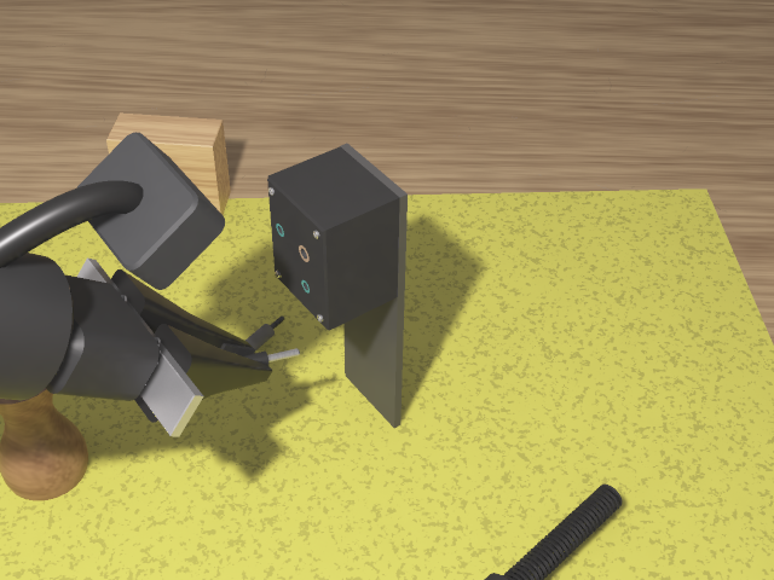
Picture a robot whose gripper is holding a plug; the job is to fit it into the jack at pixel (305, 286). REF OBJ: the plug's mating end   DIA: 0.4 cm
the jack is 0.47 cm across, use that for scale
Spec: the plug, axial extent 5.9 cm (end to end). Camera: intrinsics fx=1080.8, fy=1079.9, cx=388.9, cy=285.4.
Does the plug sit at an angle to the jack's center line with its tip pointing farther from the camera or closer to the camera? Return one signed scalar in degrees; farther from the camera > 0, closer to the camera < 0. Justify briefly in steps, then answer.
If it were straight, the plug would be seen about 70° from end-on
It's seen about 74° from end-on
Its back end leans 74 - 70 = 4° farther from the camera, so its tip points closer to the camera
So: -4

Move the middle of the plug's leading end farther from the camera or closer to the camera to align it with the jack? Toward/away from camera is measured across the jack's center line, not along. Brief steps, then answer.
Tip at (298, 351), jack at (305, 286)
Gap along the axis ≈ 7.0 mm
Pushed straight in, it lands at (310, 346)
Its miss has a component of 22.1 px farther from the camera
Scale that way ≈ 0.7 px/mm
Offset = 22.1 / 0.7 = 31.6 mm
So: closer

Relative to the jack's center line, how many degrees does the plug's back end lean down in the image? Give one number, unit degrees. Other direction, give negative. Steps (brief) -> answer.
Tip at (298, 351)
20 mm back along its center line: (263, 359)
If it were straight, that would be at (266, 367)
The difference has a component of 8.5 px up in the image
At about 1.9 px/mm, that's 8.5 / 1.9 = 4.5 mm
Its back end leans asin(4.5 / 20) = 13° that way, so its tip points down in the image
So: -13

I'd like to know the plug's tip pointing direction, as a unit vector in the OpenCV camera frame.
[0.91, -0.19, 0.36]

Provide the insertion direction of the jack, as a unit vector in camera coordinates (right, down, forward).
[0.81, -0.39, 0.44]

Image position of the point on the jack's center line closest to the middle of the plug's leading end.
(294, 292)
